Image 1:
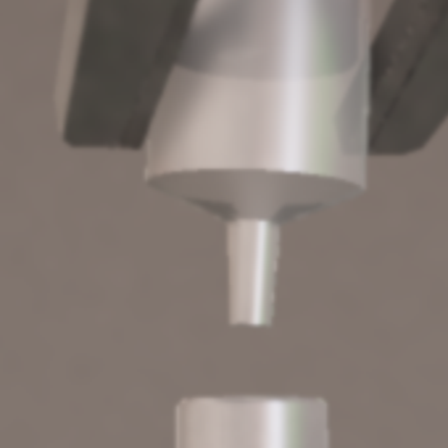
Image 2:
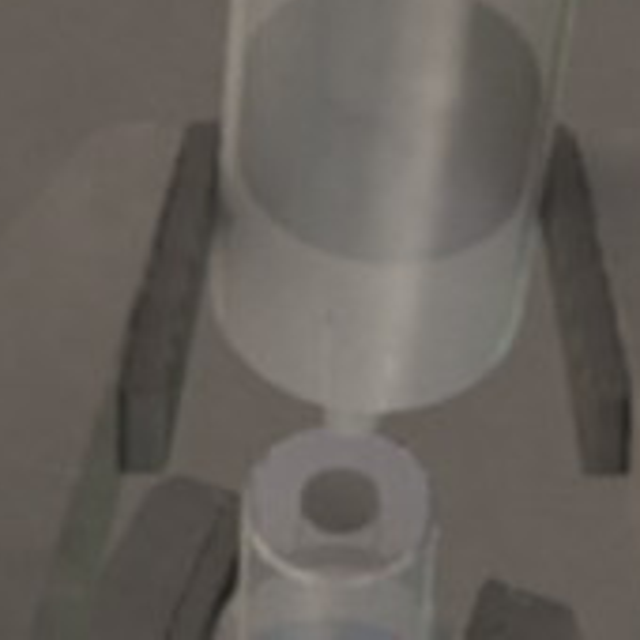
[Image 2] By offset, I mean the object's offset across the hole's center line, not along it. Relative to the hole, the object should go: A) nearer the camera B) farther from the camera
A
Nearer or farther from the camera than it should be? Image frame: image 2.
farther
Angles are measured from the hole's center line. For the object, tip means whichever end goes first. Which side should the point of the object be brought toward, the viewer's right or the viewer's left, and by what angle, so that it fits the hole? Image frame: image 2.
The viewer's right, 2.4°
